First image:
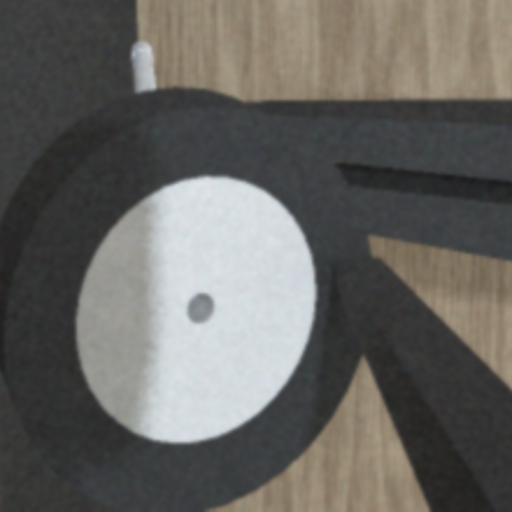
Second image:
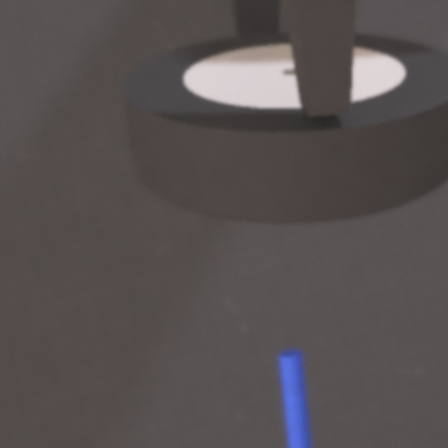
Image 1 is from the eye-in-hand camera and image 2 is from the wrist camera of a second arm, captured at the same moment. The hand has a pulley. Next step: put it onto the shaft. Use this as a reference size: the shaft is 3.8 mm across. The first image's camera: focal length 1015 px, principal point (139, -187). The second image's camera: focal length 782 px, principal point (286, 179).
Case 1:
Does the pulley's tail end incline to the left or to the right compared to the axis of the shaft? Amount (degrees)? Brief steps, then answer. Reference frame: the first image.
Leading end at (165, 269)
10 mm back along its center line: (190, 297)
If it were straight, that would be at (169, 301)
The difference has a component of 21.8 px to the right
At about 7.1 px/mm, that's 21.8 / 7.1 = 3.1 mm
Its tail end leans asin(3.1 / 10) = 18° that way, so its leading end points to the left
Answer: 18° right
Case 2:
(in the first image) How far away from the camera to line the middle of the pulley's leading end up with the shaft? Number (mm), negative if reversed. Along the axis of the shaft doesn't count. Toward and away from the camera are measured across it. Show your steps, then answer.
The first image: leading end at (165, 269), shaft at (158, 210)
The second image: leading end at (296, 151), shaft at (290, 353)
Let g be the gap along the axis, d the offset away from the first image's camera, and s the offset to the right in the first image
s ≈ 0.2 mm
In the first image it looks 8.4 mm out along the axis: 0.37 g + 0.93 d = 8.4
In the second image it looks 33.0 mm out along the axis: 0.95 g - 0.05 d - 0.32 s = 33.0
Solving: g = 34.6 mm, d = -4.7 mm
Answer: +4.7
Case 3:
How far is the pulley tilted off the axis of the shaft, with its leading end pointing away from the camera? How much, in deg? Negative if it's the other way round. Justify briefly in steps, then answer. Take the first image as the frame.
Leading end at (165, 269)
10 mm back along its center line: (190, 297)
If it were straight, that would be at (169, 301)
The difference has a component of 0.5 px nearer to the camera
At about 7.09 px/mm, that's 0.5 / 7.09 = 0.1 mm
Its tail end leans asin(0.1 / 10) = 1° that way, so its leading end points further from the camera
Answer: +1
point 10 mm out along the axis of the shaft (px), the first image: (160, 232)
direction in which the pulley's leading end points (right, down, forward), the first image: [-0.33, 0.04, 0.94]
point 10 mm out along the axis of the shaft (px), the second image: (284, 297)
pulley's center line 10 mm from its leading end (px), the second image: (294, 94)
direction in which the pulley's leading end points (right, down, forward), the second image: [0.03, 0.91, 0.41]
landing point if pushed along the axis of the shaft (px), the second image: (316, 349)
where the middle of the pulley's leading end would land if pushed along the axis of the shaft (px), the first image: (156, 185)
